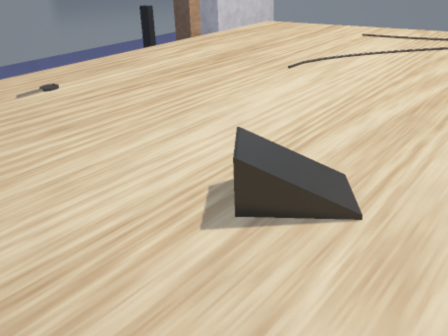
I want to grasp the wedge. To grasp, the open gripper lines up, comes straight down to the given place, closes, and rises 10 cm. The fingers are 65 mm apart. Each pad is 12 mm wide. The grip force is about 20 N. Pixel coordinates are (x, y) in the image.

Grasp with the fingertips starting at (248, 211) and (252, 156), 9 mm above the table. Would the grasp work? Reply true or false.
true
